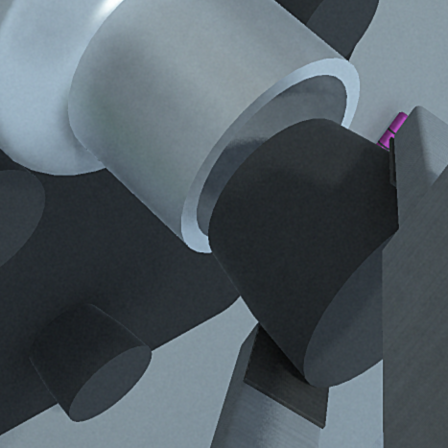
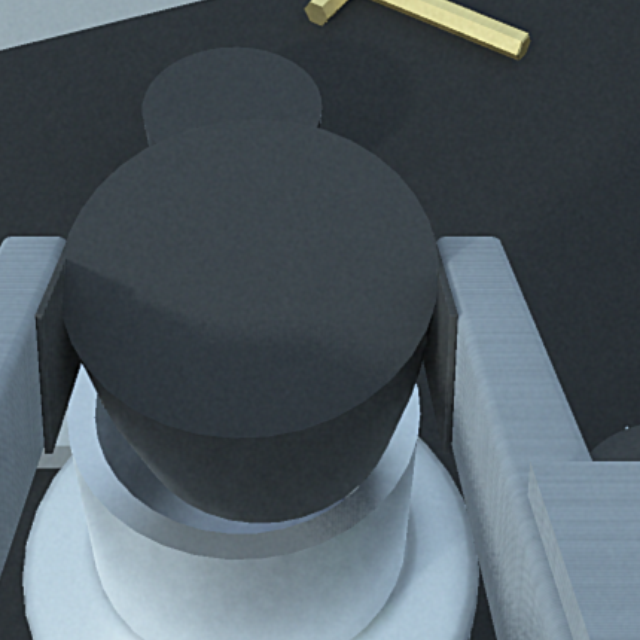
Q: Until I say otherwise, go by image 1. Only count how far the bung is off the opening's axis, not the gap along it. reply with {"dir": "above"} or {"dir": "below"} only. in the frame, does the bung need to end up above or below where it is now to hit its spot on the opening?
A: {"dir": "above"}

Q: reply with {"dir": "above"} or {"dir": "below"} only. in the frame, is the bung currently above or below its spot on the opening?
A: {"dir": "below"}

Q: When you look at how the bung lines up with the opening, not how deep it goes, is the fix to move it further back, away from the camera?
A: Yes

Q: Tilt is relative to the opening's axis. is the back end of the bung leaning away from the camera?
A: no

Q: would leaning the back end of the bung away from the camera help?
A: yes
